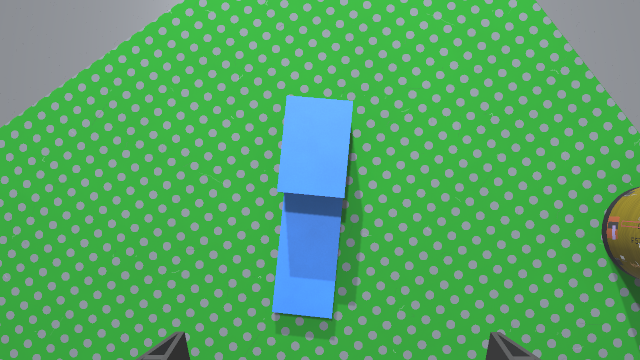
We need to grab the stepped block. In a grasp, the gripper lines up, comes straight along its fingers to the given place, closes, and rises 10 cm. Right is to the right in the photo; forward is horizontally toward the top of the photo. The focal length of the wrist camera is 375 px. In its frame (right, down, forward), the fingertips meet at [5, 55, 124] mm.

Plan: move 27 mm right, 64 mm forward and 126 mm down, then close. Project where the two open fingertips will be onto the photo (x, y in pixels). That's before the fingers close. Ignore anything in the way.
[301, 179] and [449, 177]

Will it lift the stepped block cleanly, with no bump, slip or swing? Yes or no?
No

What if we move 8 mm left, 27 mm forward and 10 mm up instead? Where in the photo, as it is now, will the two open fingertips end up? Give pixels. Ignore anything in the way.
[153, 270] and [472, 268]

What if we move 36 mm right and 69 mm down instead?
[309, 296] and [504, 295]

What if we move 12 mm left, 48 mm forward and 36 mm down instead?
[194, 202] and [421, 199]
